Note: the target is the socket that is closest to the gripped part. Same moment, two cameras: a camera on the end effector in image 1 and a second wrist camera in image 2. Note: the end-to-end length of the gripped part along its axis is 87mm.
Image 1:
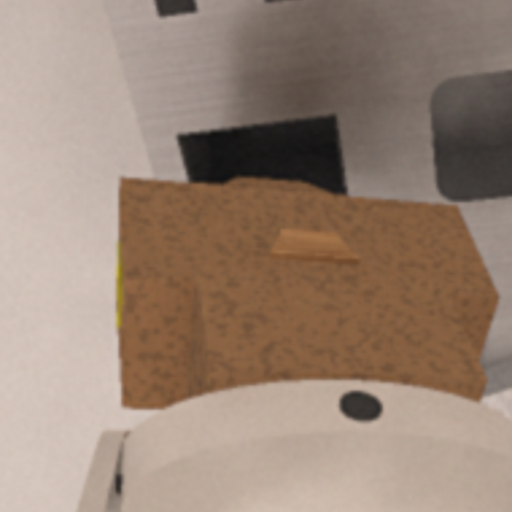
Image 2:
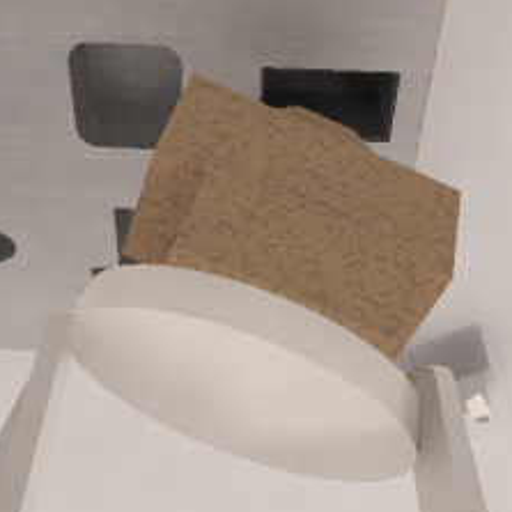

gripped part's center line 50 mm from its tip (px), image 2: (283, 258)
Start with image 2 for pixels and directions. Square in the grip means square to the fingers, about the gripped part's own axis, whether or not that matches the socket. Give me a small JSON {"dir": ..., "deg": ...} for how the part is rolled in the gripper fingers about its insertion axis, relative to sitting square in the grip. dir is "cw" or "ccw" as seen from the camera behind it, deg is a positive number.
{"dir": "cw", "deg": 9.1}
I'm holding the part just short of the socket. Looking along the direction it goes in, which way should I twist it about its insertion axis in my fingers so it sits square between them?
Counterclockwise
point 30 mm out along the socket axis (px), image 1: (252, 245)
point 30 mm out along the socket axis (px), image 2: (334, 173)
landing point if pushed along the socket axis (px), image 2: (318, 104)
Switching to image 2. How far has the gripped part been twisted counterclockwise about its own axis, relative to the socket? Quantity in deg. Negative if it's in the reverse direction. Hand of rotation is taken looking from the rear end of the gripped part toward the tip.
-17.9
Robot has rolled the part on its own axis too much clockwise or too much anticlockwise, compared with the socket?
clockwise
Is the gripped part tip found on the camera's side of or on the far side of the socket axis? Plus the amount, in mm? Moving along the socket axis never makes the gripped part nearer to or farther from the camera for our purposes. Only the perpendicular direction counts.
camera's side, 0.5 mm
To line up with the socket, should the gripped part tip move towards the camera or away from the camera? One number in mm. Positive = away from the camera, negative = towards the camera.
0.5
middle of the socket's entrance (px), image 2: (327, 105)
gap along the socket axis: 11.8 mm
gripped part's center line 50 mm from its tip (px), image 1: (307, 344)
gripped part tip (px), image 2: (321, 129)
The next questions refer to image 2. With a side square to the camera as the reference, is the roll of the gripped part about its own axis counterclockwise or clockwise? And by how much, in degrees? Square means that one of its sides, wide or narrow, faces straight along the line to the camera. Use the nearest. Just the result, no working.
clockwise, 8.3°
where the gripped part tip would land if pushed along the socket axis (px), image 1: (274, 166)
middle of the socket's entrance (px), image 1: (264, 166)
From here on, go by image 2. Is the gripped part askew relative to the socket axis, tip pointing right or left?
right
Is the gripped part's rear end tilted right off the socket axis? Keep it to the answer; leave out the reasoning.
no
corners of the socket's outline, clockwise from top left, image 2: (265, 71), (396, 76), (385, 138), (262, 134)
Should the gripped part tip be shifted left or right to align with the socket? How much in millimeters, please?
right, 2.0 mm
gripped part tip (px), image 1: (270, 194)
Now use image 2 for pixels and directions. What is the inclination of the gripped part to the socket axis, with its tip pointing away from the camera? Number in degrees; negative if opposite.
2.3
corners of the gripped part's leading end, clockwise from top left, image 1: (238, 176), (306, 182), (301, 212), (234, 206)
